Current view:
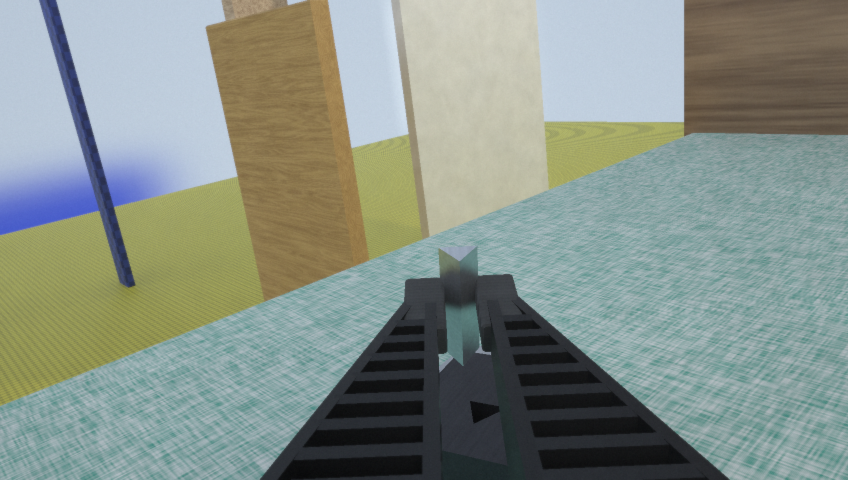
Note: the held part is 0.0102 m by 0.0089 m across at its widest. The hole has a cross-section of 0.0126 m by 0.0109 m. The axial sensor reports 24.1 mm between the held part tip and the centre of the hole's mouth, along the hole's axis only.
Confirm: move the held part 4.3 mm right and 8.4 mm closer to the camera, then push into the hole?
Not yet. That move goes the wrong way. Swing the held part's rear end 4° left and 6° farther from the camera, pivoting on its tip. Turn it 28° clockwise, as seen from its rear end. Shift the held part 4.3 mm right and 8.4 mm farther from the camera. Then push it straight in.
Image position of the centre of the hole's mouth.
(483, 410)
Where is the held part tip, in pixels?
(462, 353)
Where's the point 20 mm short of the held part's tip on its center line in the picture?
(459, 290)
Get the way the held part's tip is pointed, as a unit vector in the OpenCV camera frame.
[0.05, 0.91, 0.40]
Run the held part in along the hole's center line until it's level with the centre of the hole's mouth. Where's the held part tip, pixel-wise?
(470, 428)
